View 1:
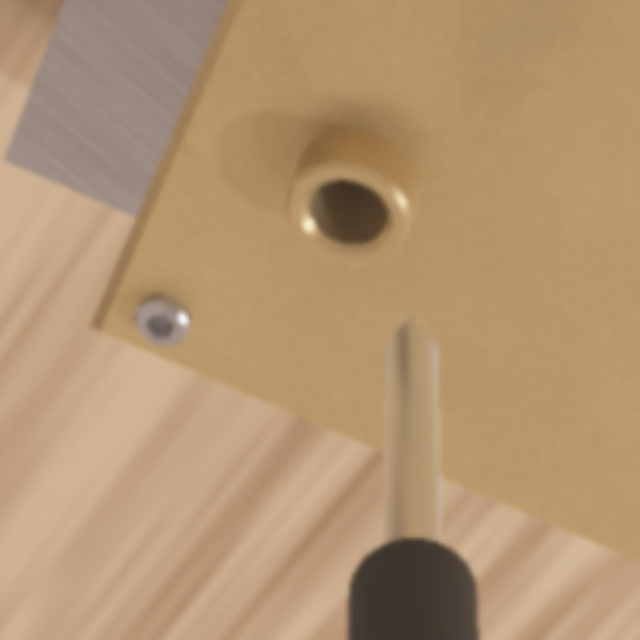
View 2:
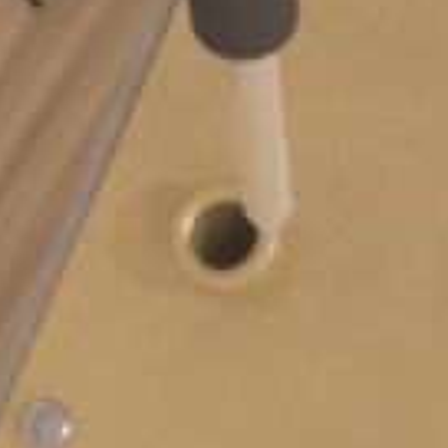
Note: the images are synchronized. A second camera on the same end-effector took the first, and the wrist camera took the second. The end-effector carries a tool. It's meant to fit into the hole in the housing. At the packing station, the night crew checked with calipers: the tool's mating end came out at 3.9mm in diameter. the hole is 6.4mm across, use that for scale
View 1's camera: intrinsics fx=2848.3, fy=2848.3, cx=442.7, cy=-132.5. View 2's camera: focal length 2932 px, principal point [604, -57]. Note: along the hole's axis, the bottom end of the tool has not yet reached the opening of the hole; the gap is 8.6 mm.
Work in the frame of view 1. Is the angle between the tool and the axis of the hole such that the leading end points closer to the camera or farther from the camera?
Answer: Farther

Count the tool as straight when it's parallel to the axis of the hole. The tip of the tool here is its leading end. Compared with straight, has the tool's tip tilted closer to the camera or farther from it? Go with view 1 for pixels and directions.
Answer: Farther from the camera.

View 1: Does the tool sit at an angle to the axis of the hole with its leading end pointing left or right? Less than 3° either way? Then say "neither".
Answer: Left

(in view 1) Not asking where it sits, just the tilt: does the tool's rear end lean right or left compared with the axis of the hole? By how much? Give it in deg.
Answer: Right, 7.2°

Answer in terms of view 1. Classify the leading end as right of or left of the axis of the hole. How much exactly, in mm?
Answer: Right, 7.2 mm

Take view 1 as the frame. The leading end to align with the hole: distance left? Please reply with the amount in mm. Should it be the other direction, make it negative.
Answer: 7.2
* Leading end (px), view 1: [411, 316]
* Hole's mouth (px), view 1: [346, 216]
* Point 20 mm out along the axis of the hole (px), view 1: [290, 378]
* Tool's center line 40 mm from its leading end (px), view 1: [413, 599]
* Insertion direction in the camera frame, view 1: [0.18, -0.49, 0.85]
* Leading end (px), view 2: [271, 235]
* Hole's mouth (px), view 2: [221, 233]
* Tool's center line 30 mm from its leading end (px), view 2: [251, 72]
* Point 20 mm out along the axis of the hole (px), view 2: [158, 182]
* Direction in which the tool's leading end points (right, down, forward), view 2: [-0.05, 0.51, 0.86]
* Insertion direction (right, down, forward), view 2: [0.14, 0.31, 0.94]
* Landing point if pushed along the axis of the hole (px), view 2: [295, 255]
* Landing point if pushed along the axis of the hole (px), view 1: [431, 249]

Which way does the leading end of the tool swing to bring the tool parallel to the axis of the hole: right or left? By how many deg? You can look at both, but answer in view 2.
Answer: Right, 10.7°

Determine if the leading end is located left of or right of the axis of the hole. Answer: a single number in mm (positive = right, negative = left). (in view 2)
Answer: 6.9
